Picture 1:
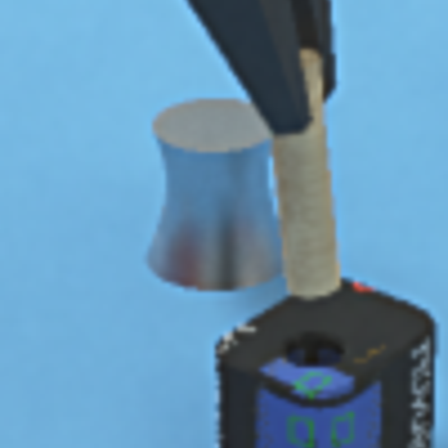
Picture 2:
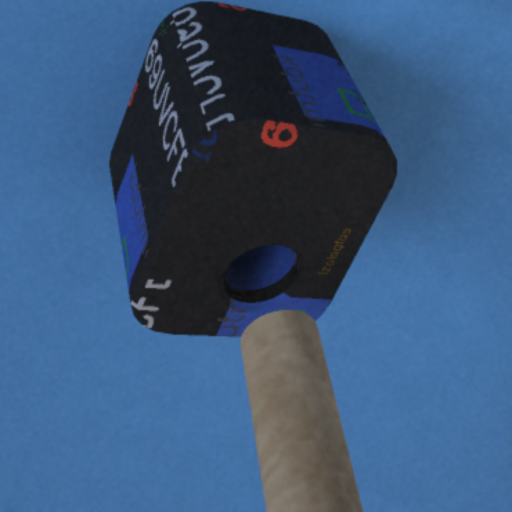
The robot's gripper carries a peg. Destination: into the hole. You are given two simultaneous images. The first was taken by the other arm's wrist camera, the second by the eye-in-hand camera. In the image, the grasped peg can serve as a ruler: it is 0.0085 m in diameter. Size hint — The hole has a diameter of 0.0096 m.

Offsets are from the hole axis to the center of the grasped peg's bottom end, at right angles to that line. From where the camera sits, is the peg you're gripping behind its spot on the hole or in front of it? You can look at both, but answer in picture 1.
Behind

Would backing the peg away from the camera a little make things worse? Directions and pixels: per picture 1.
Yes

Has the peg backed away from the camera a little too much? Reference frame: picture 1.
Yes

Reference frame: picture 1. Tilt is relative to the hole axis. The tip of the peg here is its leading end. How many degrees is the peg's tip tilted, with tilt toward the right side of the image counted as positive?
5.0°
